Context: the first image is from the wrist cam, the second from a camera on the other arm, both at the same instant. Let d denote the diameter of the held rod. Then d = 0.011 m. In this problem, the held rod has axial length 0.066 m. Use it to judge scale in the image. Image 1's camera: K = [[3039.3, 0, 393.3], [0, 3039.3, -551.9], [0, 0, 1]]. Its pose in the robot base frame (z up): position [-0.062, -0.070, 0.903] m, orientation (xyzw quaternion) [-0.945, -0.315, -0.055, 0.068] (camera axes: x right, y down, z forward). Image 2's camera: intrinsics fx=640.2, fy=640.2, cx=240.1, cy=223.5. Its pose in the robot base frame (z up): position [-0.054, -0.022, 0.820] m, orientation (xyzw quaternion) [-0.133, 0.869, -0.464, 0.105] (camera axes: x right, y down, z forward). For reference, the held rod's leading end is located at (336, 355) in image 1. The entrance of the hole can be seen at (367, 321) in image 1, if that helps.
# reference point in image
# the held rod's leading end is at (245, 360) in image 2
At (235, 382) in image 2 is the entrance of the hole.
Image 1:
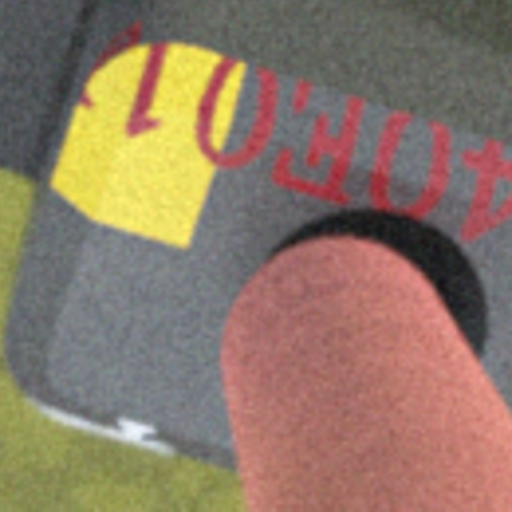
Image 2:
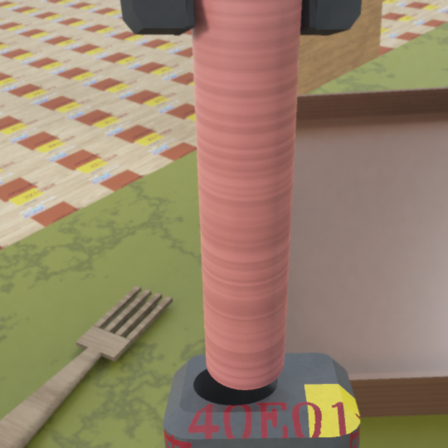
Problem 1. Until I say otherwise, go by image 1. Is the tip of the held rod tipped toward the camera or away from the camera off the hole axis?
Away

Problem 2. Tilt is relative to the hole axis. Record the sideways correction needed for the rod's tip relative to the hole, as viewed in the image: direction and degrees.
Right, 4°

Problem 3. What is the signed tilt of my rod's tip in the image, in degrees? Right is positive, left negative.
-4°

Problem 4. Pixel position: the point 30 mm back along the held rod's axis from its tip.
(393, 501)

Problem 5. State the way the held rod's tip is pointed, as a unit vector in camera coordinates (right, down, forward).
[-0.09, 0.11, 0.99]

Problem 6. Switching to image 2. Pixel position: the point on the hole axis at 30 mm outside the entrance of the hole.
(228, 173)

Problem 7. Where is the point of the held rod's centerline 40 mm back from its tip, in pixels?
(245, 89)

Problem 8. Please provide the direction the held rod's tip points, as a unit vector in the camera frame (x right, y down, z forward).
[0.00, 0.84, 0.55]

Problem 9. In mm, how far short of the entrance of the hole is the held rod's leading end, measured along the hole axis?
3 mm

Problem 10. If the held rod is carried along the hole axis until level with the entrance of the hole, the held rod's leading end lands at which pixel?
(245, 379)

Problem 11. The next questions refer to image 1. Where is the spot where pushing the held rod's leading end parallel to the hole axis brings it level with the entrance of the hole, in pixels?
(335, 324)
